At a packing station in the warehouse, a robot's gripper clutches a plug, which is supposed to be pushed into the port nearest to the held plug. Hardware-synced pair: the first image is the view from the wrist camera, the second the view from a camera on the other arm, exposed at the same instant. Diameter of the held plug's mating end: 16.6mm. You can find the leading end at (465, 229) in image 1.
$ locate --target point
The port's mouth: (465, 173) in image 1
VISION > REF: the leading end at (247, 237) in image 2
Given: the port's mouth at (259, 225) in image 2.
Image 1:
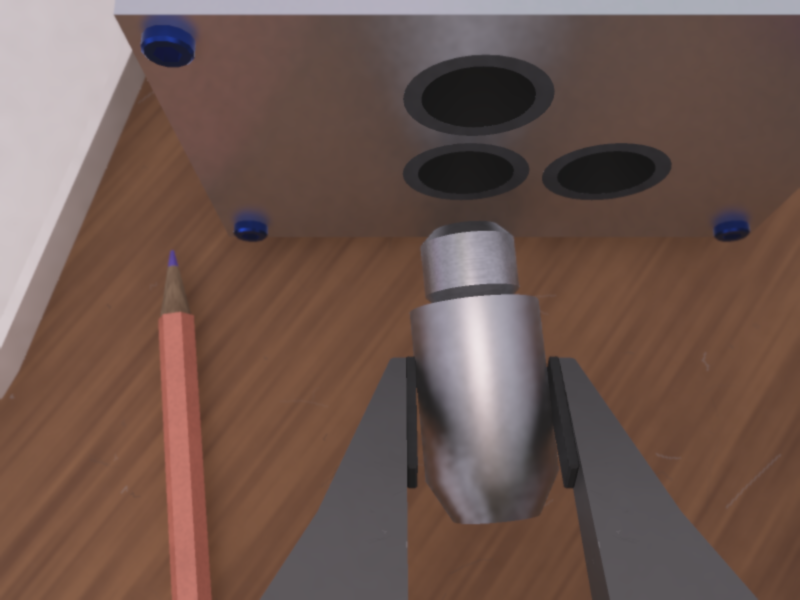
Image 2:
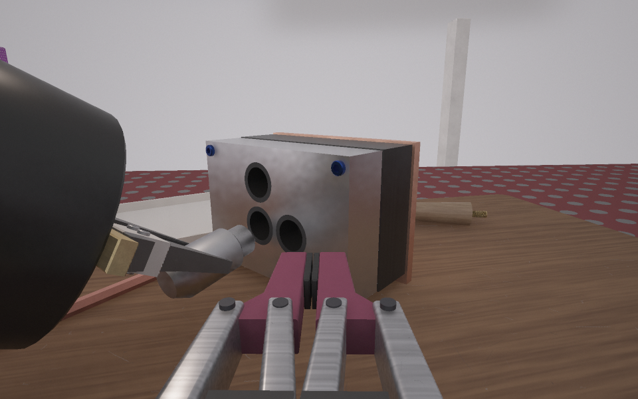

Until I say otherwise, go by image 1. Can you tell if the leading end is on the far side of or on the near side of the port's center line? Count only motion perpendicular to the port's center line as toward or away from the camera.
Far side

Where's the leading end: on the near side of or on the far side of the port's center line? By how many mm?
4 mm to the far side

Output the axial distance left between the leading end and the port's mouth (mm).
9

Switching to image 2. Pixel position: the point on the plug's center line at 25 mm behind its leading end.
(210, 258)

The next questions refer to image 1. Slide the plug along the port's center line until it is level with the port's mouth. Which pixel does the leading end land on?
(464, 183)

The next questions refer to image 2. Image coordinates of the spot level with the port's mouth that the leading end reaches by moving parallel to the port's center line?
(259, 232)

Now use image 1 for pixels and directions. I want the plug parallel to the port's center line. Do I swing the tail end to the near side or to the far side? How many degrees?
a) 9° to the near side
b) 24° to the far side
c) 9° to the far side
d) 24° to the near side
a

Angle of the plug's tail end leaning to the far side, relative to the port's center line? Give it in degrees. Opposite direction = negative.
9

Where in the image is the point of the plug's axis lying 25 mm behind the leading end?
(480, 369)

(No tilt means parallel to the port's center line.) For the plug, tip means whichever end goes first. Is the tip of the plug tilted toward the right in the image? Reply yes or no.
no

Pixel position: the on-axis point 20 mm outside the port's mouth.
(468, 280)

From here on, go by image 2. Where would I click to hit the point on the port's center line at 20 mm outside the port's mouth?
(229, 235)

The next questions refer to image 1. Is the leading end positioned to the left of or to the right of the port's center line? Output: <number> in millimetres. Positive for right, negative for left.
0
